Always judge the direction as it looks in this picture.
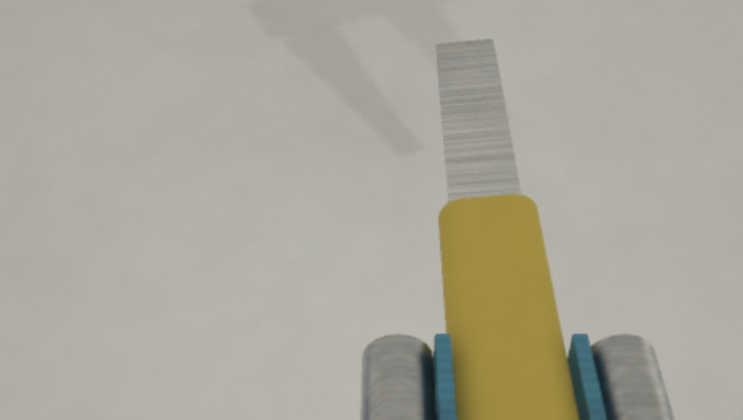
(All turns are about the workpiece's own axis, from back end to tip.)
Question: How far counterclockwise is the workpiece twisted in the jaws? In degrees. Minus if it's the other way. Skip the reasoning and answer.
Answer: 6
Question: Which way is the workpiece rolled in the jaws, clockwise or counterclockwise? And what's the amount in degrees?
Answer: 6° counterclockwise
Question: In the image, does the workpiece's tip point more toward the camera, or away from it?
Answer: away
